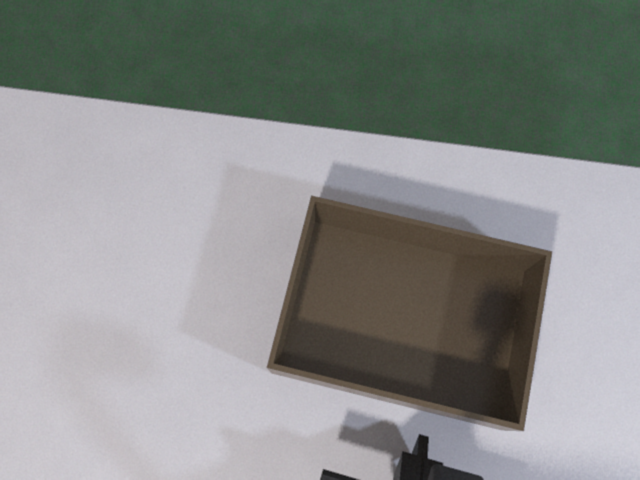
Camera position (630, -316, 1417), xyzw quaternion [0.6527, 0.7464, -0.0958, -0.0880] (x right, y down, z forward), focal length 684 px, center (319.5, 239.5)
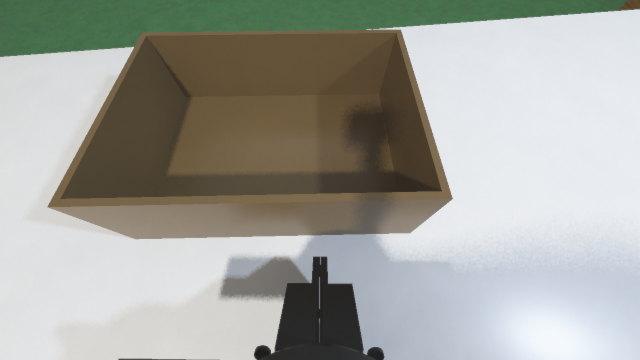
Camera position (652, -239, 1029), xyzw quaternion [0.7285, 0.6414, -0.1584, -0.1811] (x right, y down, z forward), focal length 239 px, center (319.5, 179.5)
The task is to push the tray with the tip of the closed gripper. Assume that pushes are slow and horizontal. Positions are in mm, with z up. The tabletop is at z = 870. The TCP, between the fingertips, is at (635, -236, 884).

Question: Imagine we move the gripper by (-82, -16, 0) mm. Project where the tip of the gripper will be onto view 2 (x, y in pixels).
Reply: (283, 156)

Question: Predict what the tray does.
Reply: It slides along with almost no turn.
